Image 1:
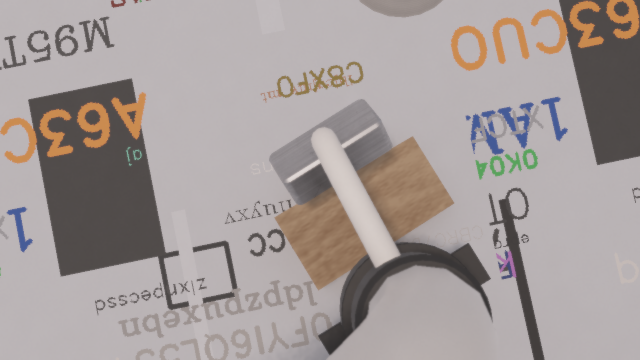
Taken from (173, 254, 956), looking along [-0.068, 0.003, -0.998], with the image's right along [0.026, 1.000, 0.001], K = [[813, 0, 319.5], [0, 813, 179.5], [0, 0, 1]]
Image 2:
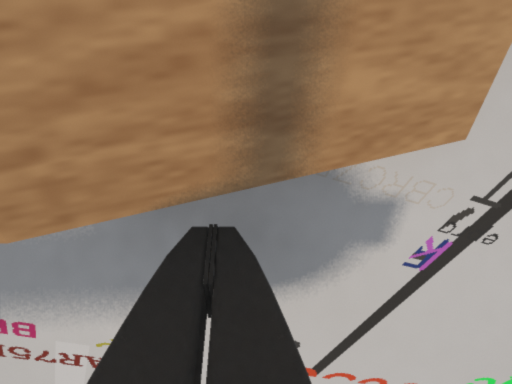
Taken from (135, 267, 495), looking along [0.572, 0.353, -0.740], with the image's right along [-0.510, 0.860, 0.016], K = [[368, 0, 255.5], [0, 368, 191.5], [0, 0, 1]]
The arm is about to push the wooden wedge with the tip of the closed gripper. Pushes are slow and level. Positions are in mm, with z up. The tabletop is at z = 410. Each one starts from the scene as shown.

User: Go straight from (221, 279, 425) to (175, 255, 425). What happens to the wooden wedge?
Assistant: It slides, and turns clockwise by about 20° (seen from above).

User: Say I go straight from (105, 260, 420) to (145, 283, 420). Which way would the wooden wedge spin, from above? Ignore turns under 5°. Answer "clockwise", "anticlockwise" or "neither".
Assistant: clockwise

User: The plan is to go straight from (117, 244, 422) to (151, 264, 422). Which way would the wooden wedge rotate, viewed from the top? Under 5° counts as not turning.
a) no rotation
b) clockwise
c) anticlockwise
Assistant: a

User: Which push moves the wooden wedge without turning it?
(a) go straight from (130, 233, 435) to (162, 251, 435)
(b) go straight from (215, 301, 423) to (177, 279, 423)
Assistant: (b)
